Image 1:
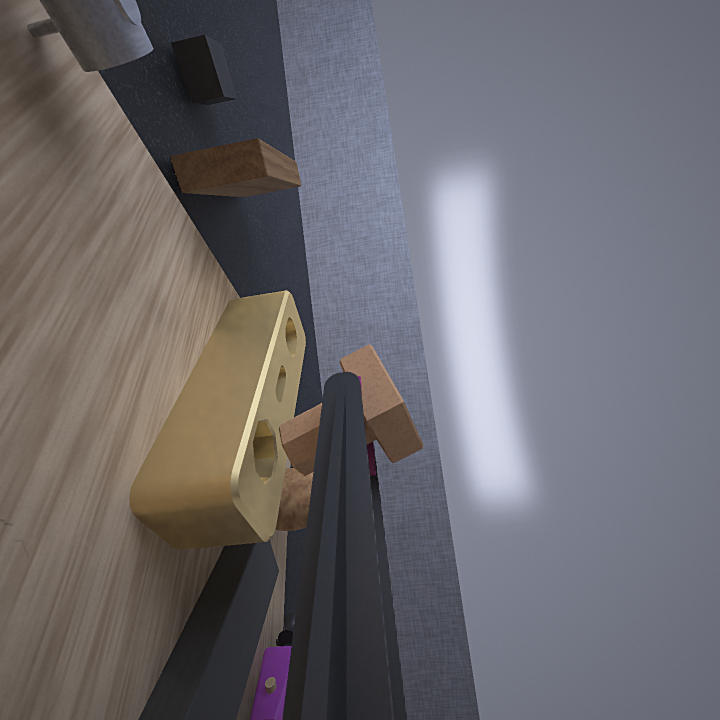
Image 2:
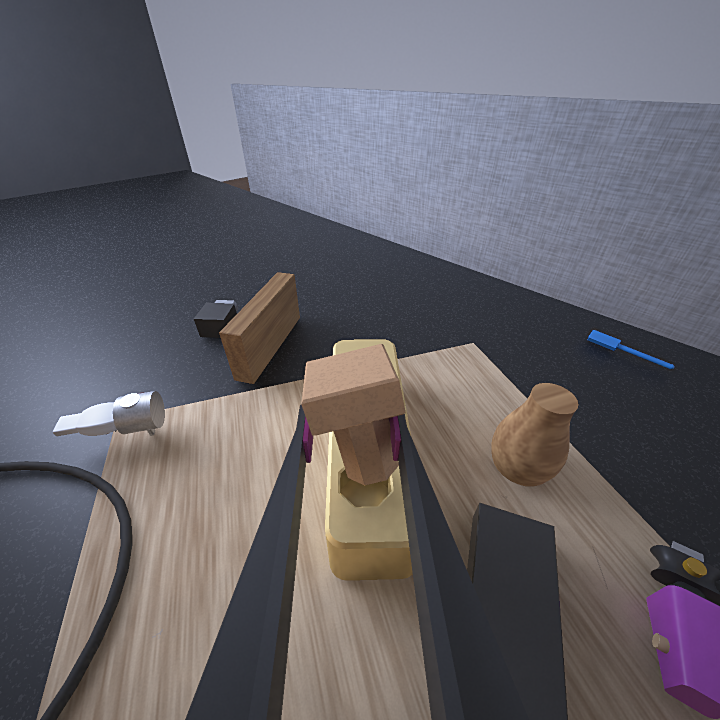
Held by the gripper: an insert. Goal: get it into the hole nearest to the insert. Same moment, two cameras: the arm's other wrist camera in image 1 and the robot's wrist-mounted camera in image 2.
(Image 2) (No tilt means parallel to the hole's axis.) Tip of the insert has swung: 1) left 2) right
2
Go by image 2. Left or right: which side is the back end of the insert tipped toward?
Left
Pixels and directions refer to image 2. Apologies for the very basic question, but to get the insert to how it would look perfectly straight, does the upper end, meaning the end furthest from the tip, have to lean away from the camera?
No
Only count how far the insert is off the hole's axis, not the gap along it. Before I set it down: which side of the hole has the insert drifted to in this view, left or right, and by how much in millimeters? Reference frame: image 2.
Right, 3.1 millimeters
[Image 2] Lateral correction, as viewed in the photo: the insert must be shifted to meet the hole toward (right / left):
Left
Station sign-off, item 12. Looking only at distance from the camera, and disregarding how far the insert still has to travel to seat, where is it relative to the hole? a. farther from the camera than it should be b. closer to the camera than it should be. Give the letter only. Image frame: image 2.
a
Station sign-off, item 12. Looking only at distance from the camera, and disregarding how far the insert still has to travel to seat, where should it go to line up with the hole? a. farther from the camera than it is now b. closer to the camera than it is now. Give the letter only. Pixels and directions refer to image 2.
b
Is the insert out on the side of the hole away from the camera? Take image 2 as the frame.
Yes
